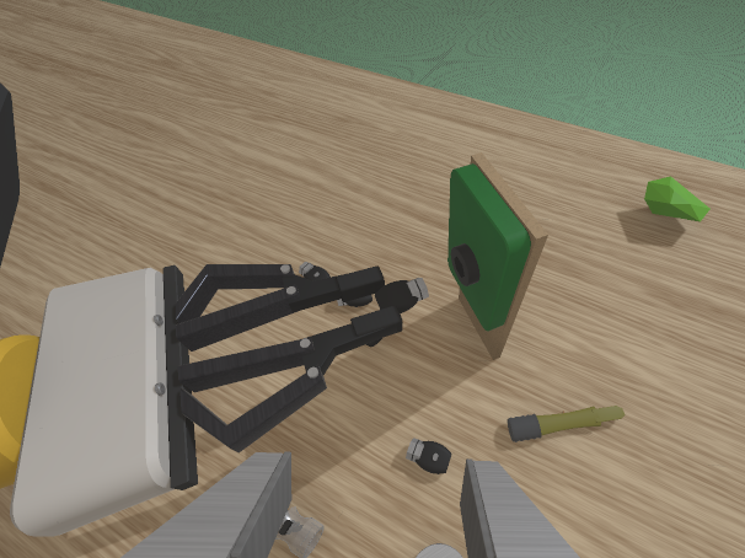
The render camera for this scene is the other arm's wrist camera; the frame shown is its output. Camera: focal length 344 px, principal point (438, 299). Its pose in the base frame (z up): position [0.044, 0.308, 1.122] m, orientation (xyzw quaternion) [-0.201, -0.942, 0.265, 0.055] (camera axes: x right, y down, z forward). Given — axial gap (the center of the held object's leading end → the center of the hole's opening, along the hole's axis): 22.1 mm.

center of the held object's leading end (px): (424, 286)
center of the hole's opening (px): (459, 267)
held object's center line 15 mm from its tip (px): (399, 296)
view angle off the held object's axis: 79 degrees
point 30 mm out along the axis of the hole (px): (409, 285)
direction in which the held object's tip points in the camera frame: [0.91, -0.37, 0.21]
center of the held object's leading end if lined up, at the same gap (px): (423, 280)
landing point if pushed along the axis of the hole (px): (460, 273)

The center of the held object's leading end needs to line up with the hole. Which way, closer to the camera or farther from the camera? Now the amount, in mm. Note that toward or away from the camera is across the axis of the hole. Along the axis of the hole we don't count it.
Hard to tell from this view: probably between 10.0 mm closer and 0.0 mm. I'd look again from closer, or from another side.

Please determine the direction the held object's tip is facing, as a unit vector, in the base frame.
[-1.00, -0.02, 0.01]

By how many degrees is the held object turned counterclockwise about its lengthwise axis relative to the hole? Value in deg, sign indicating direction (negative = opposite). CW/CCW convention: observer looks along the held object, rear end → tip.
-8

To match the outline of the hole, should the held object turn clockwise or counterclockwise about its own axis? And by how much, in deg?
8 degrees counterclockwise

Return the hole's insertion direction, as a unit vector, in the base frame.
[-1.00, 0.00, 0.00]

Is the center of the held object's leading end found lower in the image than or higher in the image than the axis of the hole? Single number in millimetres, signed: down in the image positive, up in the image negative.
3.6
